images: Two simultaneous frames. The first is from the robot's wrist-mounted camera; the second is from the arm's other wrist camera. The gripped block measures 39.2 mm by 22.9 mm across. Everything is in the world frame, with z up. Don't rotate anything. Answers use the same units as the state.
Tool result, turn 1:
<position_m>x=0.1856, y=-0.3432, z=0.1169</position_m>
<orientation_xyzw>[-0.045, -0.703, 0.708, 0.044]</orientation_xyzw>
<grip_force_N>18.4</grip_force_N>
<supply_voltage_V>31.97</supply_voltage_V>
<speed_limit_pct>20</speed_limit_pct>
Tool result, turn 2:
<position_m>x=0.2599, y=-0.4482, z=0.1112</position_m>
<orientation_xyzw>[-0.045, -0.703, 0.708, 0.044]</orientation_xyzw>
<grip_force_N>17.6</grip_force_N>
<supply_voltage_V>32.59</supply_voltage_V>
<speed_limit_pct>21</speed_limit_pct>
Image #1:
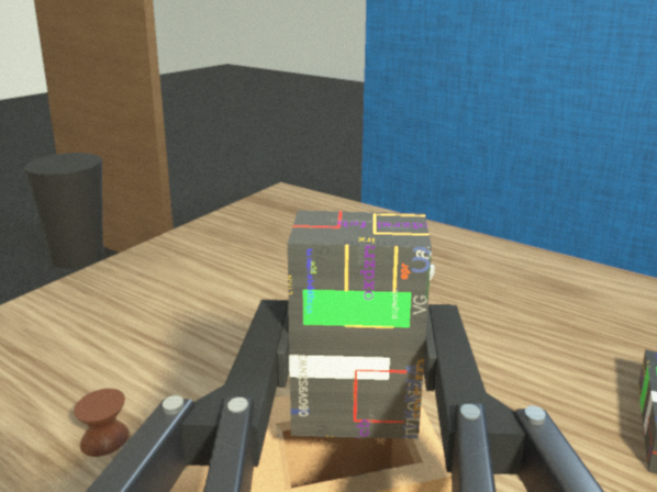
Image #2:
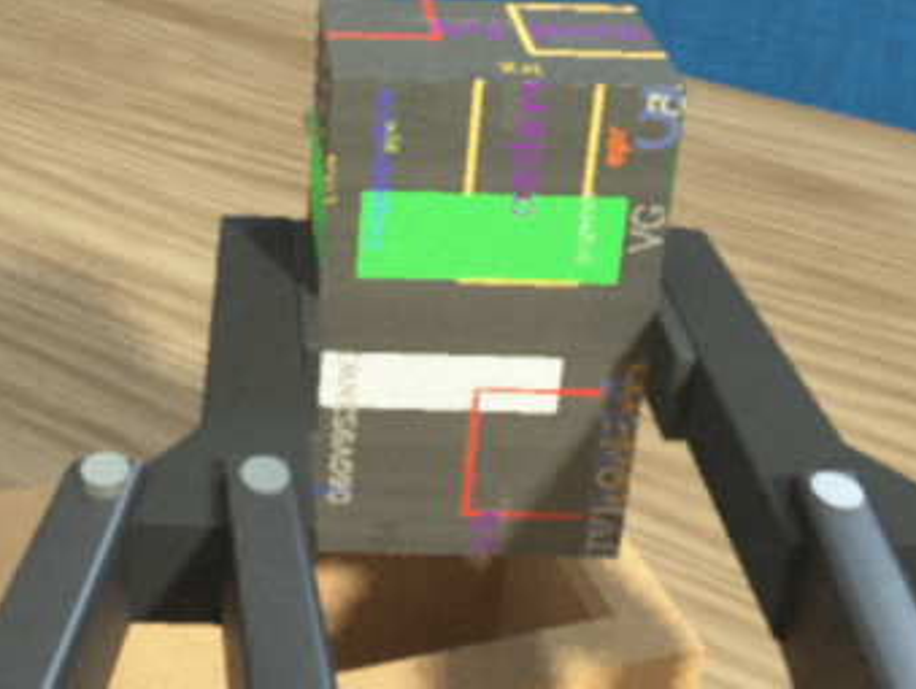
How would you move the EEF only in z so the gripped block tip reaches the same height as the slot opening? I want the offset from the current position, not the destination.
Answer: x=0.0000, y=0.0000, z=-0.0133

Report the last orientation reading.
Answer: [-0.045, -0.703, 0.708, 0.044]
